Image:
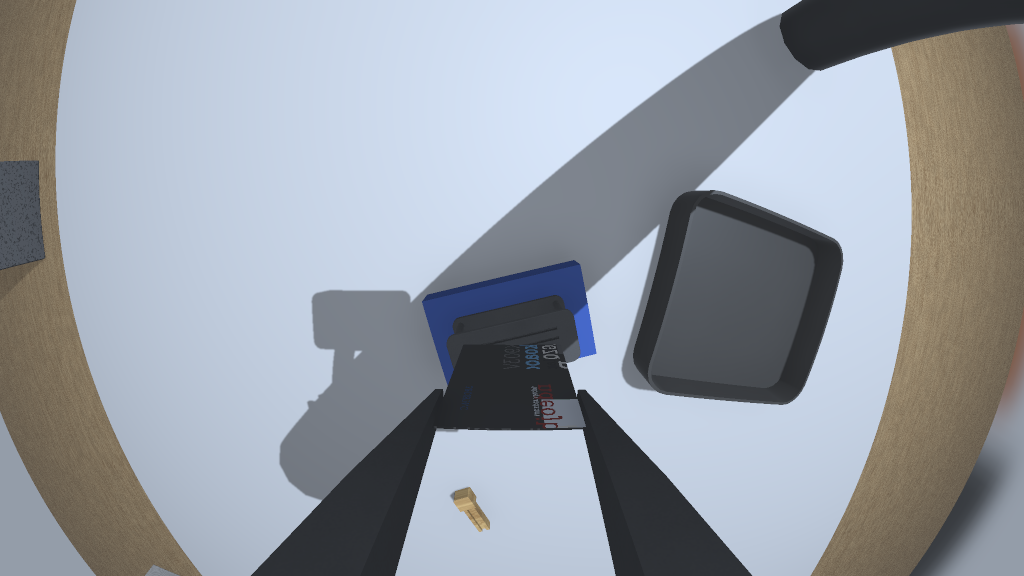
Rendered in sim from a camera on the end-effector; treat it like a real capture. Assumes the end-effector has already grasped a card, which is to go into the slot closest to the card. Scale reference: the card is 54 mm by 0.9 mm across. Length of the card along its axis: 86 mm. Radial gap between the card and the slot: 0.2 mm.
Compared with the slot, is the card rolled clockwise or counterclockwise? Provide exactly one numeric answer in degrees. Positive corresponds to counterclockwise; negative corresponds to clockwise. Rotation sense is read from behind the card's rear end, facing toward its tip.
-13
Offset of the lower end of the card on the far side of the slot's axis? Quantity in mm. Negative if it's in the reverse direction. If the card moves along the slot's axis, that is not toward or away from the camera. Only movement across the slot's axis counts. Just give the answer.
0.1
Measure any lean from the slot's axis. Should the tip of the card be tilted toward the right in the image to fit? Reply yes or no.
no
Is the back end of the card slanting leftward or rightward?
It slants leftward.
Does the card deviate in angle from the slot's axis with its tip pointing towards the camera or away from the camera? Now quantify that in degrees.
away, 1°
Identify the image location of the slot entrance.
(511, 339)
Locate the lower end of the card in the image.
(511, 345)
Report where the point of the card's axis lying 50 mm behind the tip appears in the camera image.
(510, 385)
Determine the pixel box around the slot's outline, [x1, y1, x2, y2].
[466, 327, 555, 350]
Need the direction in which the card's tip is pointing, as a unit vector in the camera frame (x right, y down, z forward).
[0.01, -0.20, 0.98]
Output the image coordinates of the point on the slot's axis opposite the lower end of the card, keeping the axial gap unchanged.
(511, 345)
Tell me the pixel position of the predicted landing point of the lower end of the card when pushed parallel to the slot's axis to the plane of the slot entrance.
(511, 339)
